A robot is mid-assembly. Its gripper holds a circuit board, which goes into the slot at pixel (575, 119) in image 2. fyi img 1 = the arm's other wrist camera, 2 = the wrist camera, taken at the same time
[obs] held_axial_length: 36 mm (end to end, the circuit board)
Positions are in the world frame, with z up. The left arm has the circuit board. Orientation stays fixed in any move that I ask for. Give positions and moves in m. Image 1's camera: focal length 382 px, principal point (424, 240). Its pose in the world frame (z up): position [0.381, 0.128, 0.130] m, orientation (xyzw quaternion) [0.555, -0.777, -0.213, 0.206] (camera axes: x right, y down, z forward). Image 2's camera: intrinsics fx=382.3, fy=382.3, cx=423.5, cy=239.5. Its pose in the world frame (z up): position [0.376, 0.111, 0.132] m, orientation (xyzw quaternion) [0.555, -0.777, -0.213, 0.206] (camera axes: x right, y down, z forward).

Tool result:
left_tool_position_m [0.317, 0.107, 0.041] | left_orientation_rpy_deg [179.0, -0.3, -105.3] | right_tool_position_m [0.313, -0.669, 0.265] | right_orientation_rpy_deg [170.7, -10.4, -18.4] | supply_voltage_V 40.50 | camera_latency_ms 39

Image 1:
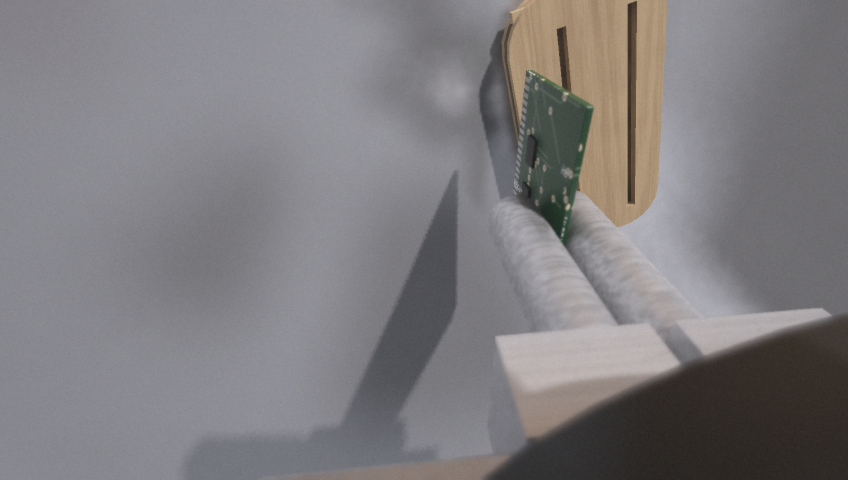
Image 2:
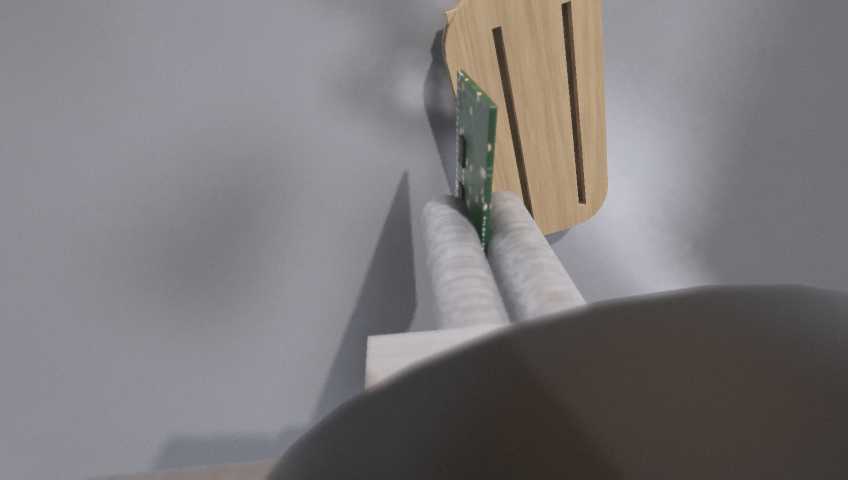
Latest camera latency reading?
39 ms
